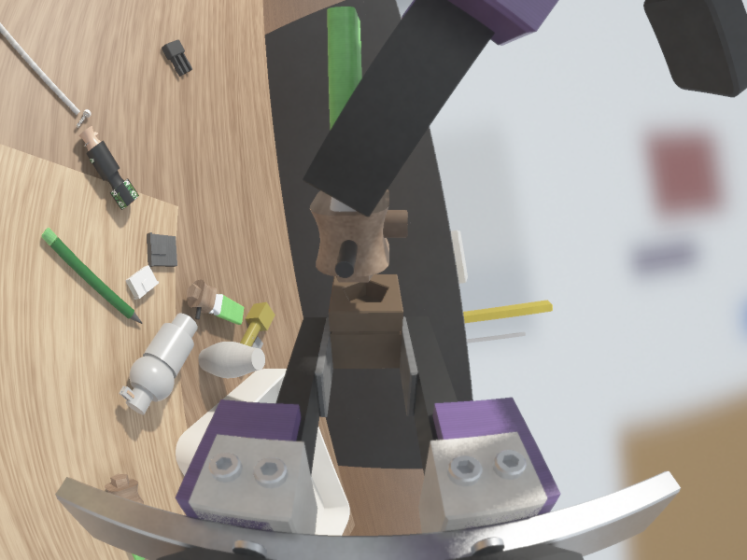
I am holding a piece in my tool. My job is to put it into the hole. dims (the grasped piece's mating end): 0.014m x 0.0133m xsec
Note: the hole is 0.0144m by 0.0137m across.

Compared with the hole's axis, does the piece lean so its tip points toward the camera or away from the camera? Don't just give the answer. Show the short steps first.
If it were straight, the piece would be seen about 62° from end-on
It's seen about 60° from end-on
Its rear end leans 62 - 60 = 2° toward the camera, so its tip points away from the camera
Final answer: away
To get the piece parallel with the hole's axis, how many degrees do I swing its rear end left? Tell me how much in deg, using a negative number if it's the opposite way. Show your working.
Tip at [354, 271]
50 mm back along its center line: [347, 91]
If it were straight, that would be at [352, 91]
The difference has a component of 5.3 px left
At about 4.14 px/mm, that's 5.3 / 4.14 = 1.3 mm
Its rear end leans asin(1.3 / 50) = 1° that way, so its tip points right
Final answer: -1
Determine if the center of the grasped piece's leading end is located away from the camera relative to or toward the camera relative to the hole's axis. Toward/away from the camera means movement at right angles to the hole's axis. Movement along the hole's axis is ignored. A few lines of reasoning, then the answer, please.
Tip at [354, 271], hole at [365, 291]
Gap along the axis ≈ 8.8 mm
Pushed straight in, it lands at [355, 297]
Its miss has a component of 6.2 px toward the camera
Scale that way ≈ 1.73 px/mm
Offset = 6.2 / 1.73 = 3.6 mm
Final answer: toward
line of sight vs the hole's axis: 58 degrees
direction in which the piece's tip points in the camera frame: [0.02, 0.85, 0.52]
